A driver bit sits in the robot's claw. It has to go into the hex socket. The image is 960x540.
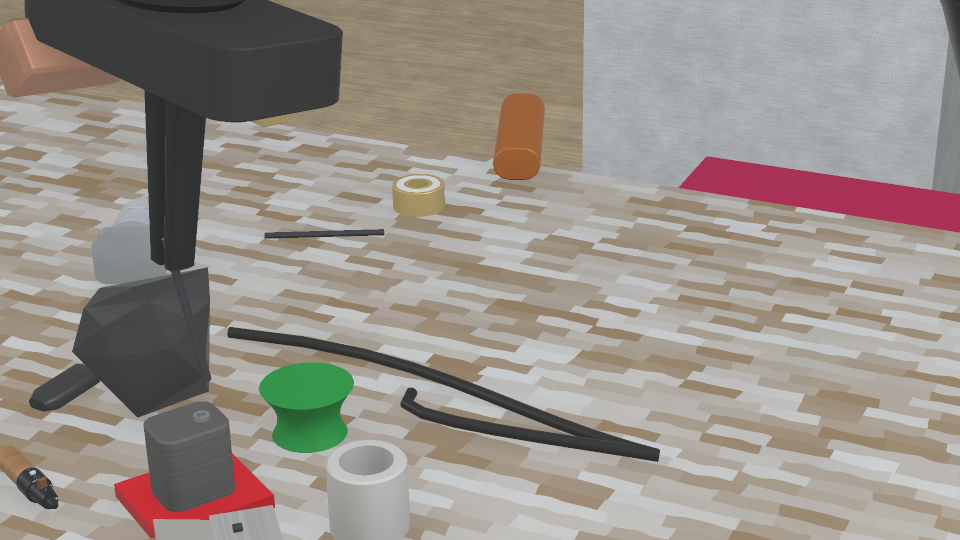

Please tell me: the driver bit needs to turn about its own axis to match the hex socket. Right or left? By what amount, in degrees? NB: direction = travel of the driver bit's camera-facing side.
Can't tell exactly from this view: somewhere between 55° left and 1° left. A closer look or another angle would help.

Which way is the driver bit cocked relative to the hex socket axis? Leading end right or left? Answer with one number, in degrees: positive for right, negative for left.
9

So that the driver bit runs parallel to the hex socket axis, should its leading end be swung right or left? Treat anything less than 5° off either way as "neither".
left

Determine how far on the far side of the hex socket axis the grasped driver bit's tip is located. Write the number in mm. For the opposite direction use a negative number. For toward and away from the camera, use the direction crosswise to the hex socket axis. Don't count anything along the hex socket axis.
2

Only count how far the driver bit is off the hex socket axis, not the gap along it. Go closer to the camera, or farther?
Closer.

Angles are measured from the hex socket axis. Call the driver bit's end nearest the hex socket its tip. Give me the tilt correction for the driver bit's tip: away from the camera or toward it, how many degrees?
Toward the camera, 3°

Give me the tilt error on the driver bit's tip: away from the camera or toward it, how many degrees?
Away from the camera, 3°

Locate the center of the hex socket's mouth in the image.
[201, 414]

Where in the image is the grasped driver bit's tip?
[207, 380]

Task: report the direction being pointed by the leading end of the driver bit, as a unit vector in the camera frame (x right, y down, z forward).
[0.16, 0.85, 0.50]

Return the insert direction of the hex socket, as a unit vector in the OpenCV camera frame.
[0.02, 0.90, 0.44]

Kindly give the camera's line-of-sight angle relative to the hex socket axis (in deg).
60

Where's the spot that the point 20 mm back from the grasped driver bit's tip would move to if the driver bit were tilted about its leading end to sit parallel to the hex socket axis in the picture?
[203, 335]

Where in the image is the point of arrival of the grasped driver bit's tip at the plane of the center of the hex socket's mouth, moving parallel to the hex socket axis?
[210, 410]

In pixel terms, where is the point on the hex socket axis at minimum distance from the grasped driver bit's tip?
[198, 384]
